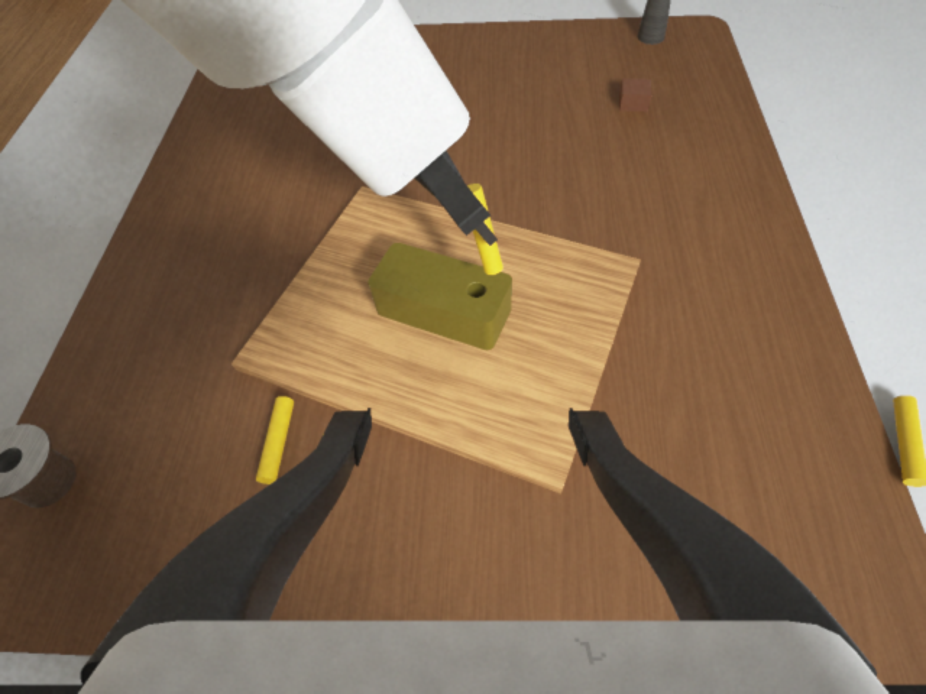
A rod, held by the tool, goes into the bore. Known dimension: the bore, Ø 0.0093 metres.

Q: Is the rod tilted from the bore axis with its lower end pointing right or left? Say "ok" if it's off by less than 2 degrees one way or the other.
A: right
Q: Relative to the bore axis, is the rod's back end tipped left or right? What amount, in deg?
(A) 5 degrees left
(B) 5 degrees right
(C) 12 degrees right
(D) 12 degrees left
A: D
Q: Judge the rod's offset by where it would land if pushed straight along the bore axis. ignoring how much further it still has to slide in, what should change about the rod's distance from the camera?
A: make it farther
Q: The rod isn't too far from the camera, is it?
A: No, it isn't.
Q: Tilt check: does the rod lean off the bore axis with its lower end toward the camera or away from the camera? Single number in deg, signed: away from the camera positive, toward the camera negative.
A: -17
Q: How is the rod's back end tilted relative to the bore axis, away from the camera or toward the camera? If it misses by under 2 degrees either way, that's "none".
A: away
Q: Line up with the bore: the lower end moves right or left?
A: left
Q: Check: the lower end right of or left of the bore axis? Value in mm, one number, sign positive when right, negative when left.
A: 8.7
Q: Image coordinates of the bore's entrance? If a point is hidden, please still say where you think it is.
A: (476, 289)
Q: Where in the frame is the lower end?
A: (493, 269)
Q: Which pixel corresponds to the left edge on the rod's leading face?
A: (484, 271)
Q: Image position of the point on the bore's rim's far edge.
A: (476, 282)
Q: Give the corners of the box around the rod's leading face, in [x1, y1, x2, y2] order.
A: [484, 263, 503, 274]
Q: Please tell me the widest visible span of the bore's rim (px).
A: 19
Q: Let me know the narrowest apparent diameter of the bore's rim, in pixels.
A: 15
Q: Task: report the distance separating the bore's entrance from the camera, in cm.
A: 28.7 cm
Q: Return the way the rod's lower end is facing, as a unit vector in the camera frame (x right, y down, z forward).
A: [0.27, 0.74, 0.62]
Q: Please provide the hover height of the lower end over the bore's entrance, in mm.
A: 16.8
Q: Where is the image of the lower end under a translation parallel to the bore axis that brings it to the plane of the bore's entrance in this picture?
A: (494, 291)
